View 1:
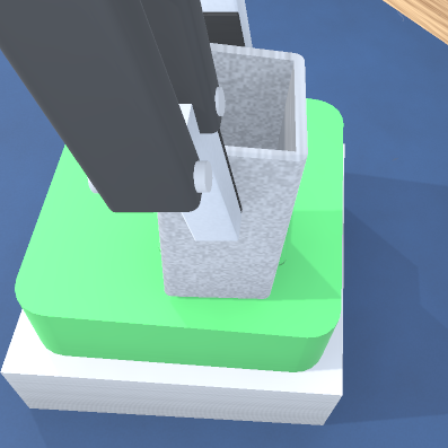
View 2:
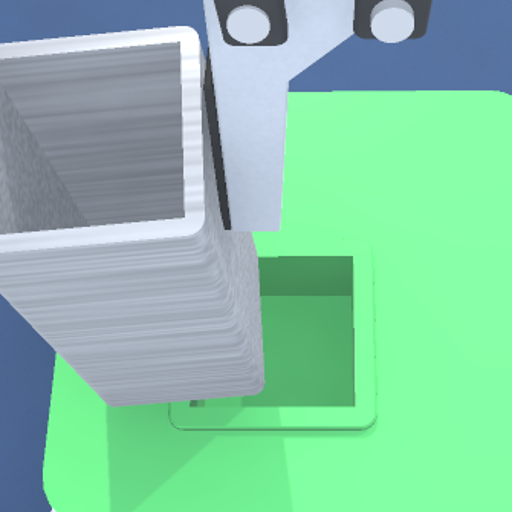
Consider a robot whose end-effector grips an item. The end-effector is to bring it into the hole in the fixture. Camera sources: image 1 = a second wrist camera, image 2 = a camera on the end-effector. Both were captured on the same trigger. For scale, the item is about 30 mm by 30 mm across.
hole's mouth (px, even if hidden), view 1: (229, 205)
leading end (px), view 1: (220, 251)
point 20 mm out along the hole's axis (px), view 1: (232, 167)
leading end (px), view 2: (182, 324)
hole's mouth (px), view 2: (273, 329)
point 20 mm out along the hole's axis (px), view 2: (266, 287)
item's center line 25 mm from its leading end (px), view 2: (154, 272)
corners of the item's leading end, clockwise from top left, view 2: (104, 258), (257, 245), (265, 394), (103, 407)
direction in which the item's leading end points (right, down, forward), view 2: [0.06, 0.37, 0.93]
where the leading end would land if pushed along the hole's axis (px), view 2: (183, 325)
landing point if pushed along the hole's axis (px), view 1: (220, 252)
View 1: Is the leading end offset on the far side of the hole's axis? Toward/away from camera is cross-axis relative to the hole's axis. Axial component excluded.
no
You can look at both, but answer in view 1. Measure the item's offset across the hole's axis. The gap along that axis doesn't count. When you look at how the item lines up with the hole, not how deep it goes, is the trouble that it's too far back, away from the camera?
No
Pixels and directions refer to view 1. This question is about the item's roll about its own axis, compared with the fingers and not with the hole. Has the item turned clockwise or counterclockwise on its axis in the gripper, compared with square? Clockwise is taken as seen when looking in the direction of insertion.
counterclockwise
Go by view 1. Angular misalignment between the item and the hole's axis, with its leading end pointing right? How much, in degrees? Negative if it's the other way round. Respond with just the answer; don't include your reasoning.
-1
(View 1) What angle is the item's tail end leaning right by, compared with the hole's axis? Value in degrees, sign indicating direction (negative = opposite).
+1
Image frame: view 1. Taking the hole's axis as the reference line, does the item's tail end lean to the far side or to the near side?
near side
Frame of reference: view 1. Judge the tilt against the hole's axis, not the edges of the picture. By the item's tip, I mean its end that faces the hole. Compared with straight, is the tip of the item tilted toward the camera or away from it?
The tip is tilted 2° away from the camera.
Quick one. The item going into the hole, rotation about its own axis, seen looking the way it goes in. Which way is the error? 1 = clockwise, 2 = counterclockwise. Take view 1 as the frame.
2
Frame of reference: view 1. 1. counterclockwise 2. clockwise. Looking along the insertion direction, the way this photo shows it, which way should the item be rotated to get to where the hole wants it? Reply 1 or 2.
2
